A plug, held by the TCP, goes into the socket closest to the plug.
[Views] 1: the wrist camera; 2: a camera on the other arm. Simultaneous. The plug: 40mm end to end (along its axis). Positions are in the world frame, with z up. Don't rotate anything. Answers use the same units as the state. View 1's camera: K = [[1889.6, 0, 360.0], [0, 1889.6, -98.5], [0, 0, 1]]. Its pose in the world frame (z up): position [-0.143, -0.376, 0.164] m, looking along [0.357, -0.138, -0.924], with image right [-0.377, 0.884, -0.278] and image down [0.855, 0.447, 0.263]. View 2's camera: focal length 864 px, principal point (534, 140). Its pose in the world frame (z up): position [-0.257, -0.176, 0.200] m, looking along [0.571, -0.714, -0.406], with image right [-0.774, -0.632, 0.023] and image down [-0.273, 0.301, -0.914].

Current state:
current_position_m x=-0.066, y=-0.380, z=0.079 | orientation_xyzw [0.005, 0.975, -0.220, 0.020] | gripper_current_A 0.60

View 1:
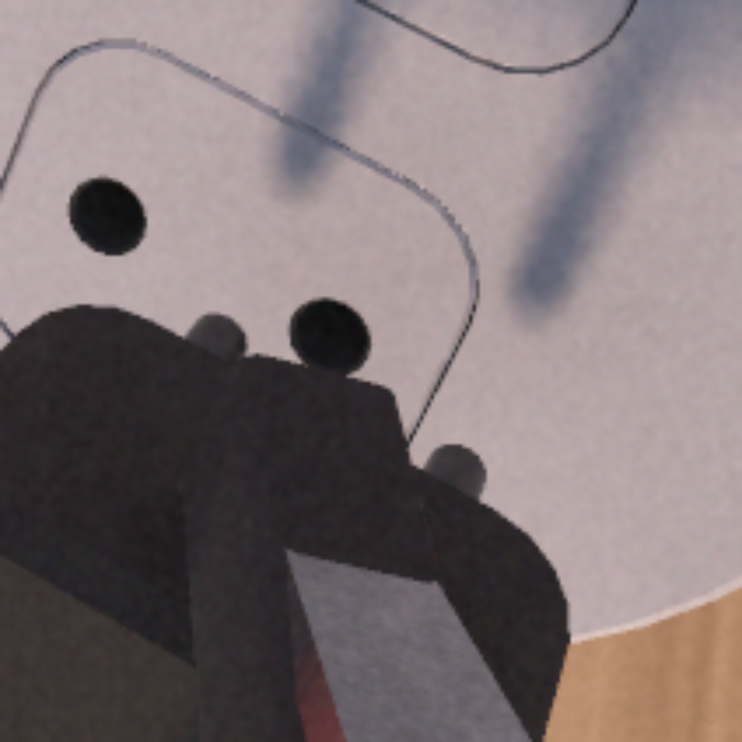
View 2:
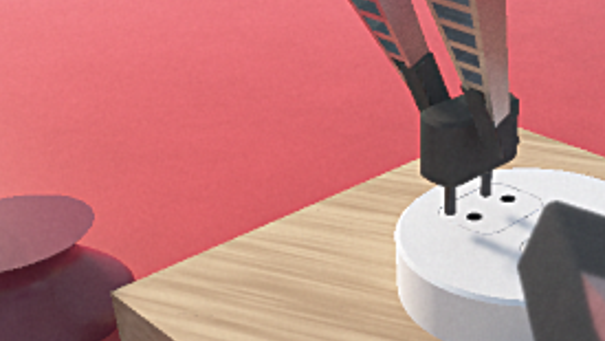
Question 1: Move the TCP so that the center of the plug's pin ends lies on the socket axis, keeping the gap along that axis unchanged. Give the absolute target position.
x=-0.066, y=-0.392, z=0.079
